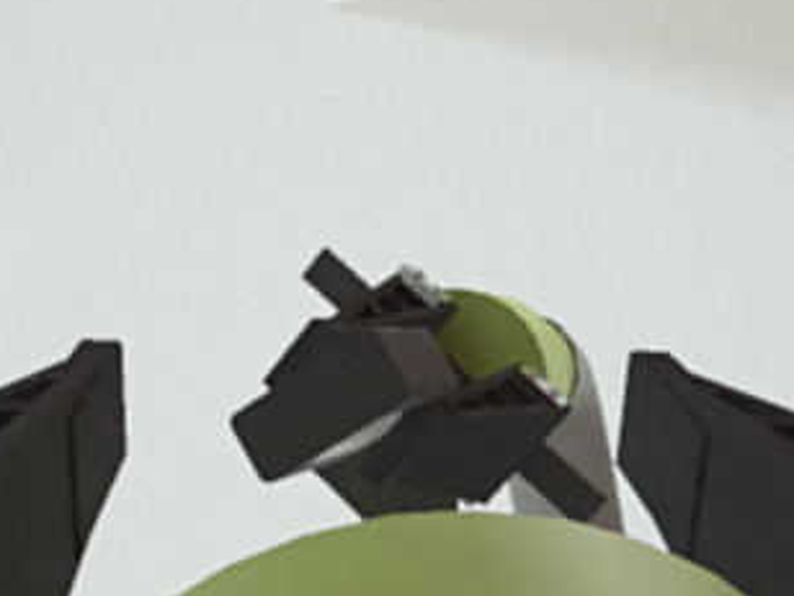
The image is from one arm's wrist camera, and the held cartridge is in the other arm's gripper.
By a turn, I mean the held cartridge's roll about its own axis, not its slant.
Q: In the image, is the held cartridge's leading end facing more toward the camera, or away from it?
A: toward
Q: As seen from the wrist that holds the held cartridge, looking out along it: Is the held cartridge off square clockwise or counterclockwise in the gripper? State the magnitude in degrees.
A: counterclockwise, 18°
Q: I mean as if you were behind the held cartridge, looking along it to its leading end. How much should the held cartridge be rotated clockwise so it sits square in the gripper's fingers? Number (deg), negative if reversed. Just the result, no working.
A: 18
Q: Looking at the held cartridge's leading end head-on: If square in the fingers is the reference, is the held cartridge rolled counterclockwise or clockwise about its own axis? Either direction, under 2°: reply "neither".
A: clockwise
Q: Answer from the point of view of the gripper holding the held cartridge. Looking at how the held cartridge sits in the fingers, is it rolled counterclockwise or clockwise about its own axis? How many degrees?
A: counterclockwise, 18°
